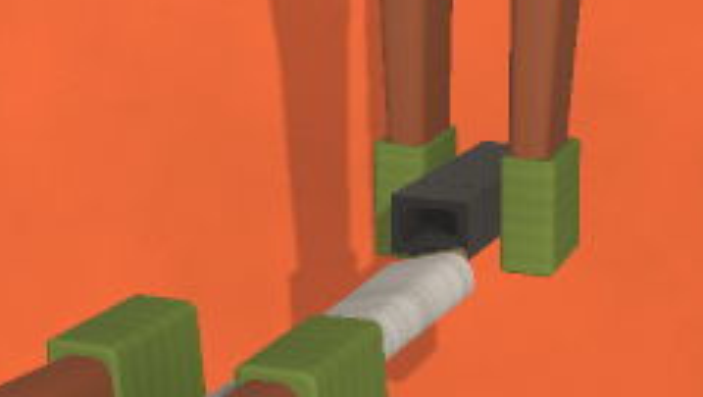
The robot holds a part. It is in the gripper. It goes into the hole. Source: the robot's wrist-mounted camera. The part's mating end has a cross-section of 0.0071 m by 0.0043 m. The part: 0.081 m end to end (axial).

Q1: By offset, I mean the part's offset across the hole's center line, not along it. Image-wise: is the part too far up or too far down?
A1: Too far down

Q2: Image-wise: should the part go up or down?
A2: Up

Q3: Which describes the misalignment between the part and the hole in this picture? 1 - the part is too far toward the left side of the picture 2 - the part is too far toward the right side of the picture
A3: 2

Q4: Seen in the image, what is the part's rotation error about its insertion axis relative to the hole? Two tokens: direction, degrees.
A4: anticlockwise 16
